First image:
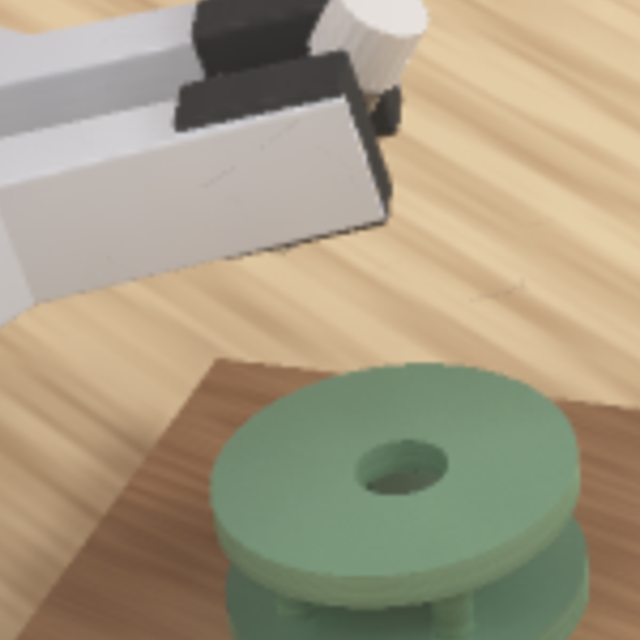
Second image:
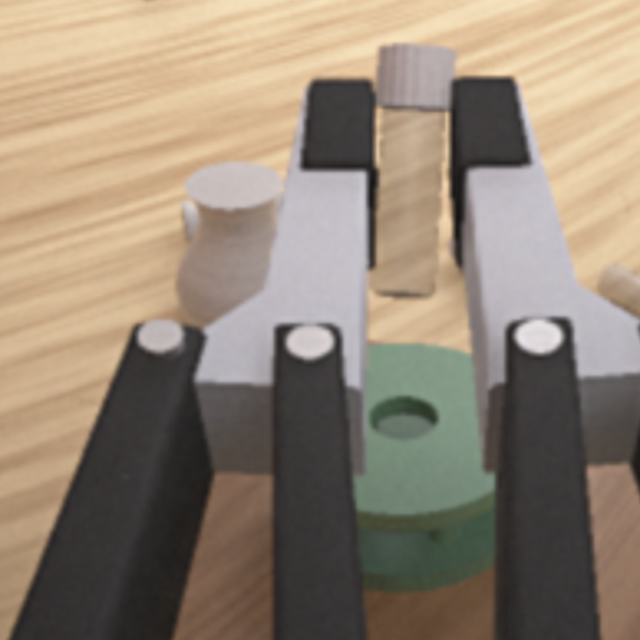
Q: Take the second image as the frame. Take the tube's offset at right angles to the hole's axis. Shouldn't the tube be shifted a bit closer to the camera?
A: No
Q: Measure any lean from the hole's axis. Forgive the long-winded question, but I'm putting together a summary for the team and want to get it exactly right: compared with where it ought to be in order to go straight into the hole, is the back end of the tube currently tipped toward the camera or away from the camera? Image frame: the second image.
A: Away
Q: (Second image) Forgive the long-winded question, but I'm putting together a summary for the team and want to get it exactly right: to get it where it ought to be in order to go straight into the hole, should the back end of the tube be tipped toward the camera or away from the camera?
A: Toward
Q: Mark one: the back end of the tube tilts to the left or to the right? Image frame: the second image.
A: right
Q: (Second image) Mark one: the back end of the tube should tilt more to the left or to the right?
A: left
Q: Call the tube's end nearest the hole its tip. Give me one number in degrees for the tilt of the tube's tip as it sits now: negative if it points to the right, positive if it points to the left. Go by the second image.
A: +4°
